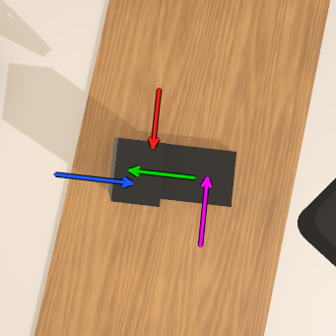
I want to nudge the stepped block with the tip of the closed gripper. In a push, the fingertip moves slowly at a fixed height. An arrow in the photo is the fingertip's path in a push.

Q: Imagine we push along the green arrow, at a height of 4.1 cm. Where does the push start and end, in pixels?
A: From [193, 177] to [130, 170]

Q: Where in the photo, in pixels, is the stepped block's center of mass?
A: [149, 170]

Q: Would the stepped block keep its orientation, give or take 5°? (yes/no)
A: yes
